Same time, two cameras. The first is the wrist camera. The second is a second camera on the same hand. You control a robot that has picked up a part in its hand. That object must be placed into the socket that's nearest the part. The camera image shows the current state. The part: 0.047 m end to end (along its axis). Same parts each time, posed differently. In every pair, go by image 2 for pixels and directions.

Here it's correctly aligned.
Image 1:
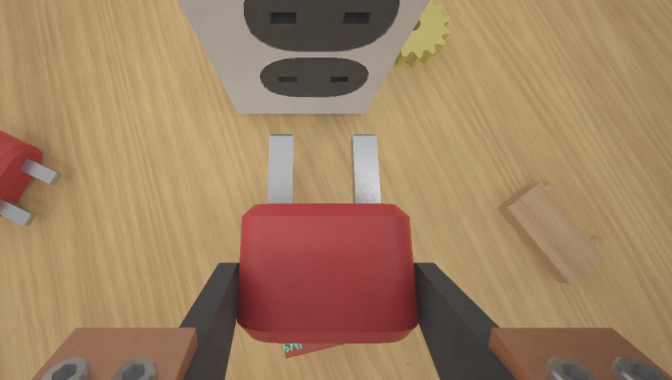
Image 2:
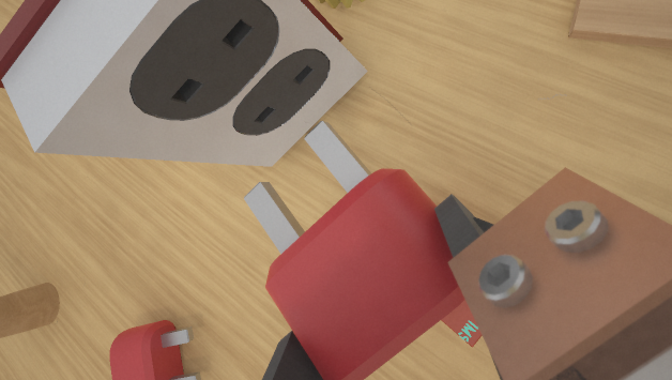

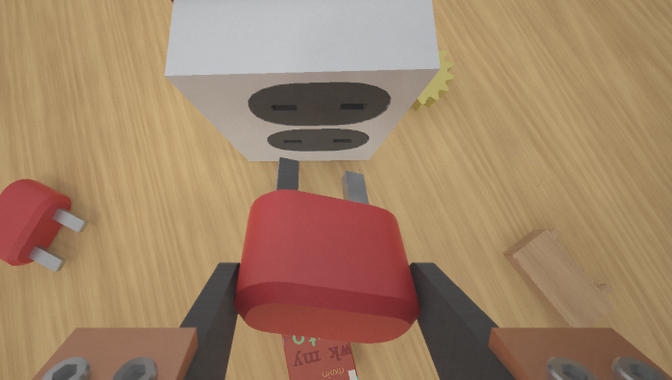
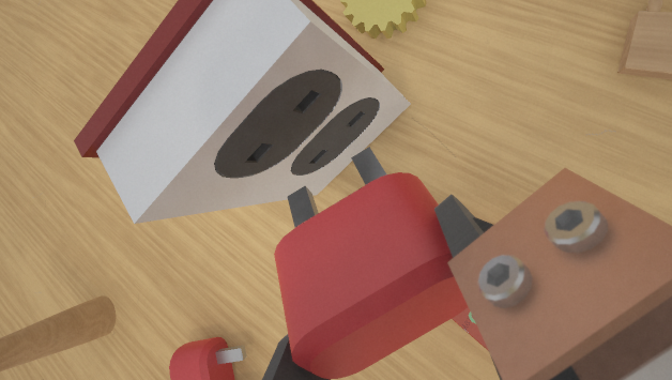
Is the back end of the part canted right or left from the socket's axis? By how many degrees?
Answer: Left, 11°

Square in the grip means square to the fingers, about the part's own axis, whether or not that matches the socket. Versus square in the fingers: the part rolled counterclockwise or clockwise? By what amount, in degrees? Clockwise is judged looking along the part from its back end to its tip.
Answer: Clockwise, 15°

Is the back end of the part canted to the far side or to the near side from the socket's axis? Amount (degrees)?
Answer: Near side, 32°

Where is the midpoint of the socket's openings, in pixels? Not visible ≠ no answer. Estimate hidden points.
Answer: (282, 128)
